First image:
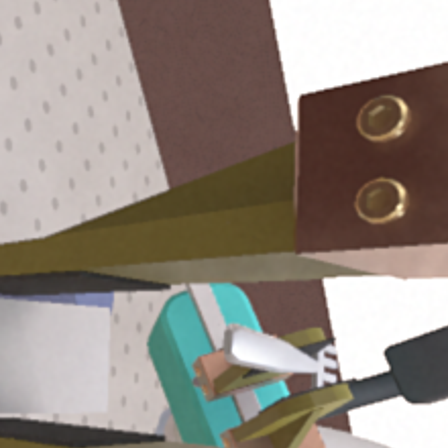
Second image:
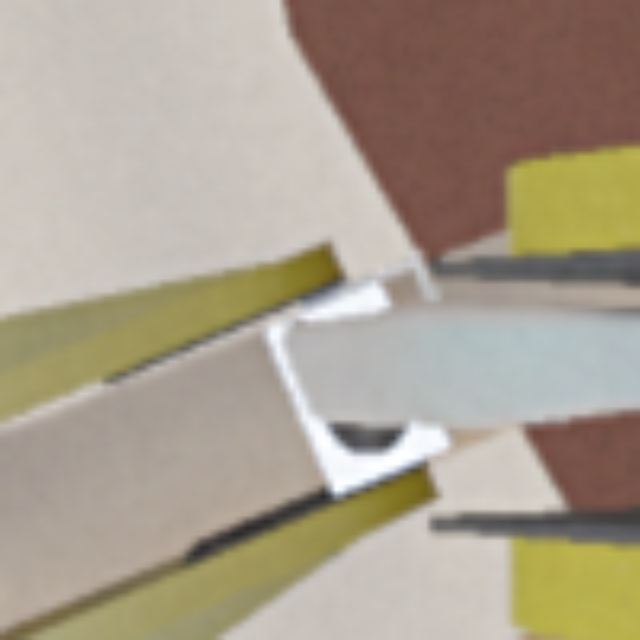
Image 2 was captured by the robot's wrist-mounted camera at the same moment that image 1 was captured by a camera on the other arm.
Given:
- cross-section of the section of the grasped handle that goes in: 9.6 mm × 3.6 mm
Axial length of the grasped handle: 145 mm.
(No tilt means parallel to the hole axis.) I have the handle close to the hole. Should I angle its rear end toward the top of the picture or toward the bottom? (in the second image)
Bottom
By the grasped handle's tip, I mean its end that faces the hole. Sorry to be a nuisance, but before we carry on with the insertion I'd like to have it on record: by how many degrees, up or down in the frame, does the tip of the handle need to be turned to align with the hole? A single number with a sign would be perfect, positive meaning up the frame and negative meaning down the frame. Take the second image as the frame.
+6°
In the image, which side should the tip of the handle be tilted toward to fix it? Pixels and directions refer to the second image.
Right
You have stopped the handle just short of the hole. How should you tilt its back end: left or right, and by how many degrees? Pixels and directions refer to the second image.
Left, 20°
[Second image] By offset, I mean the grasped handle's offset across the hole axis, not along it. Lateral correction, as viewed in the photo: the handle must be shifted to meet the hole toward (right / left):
Left
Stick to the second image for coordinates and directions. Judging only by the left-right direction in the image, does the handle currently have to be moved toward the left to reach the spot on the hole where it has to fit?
Yes
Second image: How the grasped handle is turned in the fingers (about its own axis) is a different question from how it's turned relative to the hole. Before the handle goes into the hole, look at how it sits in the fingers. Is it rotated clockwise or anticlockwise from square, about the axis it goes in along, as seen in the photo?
It's rotated anticlockwise from square.
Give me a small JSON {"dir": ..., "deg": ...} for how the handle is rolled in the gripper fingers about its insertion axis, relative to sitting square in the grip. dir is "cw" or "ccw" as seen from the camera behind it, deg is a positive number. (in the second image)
{"dir": "ccw", "deg": 23}
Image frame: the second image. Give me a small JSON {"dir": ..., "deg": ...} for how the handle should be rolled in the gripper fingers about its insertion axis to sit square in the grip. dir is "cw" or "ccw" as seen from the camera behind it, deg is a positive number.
{"dir": "cw", "deg": 23}
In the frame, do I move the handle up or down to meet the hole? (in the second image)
down
